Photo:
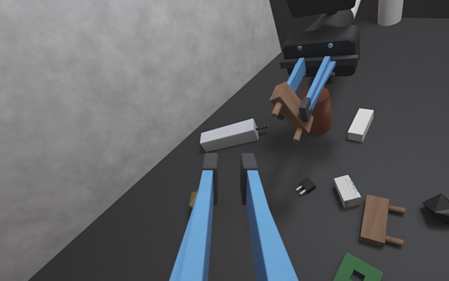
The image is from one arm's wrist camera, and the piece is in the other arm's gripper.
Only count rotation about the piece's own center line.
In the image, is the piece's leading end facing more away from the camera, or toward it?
Toward

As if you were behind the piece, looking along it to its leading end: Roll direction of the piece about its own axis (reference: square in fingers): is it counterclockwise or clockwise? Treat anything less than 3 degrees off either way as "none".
Clockwise
